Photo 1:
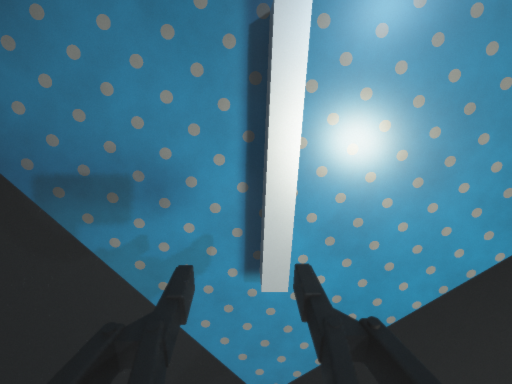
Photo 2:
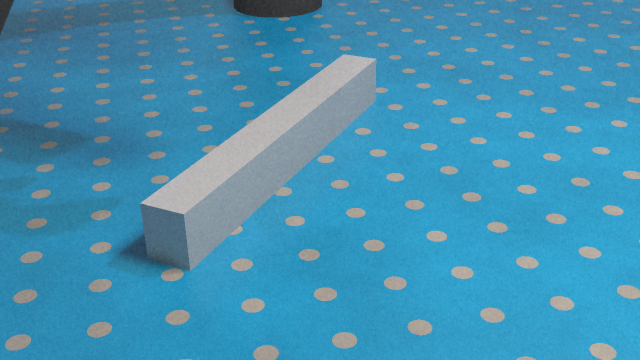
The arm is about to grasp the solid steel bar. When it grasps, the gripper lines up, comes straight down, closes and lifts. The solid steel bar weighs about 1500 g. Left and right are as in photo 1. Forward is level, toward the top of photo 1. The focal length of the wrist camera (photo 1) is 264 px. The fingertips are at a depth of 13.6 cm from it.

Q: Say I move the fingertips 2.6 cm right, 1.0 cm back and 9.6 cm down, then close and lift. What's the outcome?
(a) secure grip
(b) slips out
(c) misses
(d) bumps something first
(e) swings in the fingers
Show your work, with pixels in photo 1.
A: Open fingertips: (244, 215) and (303, 215)
Their height above the table: 2.6 cm
Way in: clear.
The fingers overlap it by 0.5 cm from their tips.
Width at the pads: 2.5 cm
Once gripped, the pads press on it head-on.
Weight: about 1500 g
Center of mass: (279, 166), 4.1 cm horizontally from the middle of where it's gripped
That's more twist than the pads can resist.
Answer: e
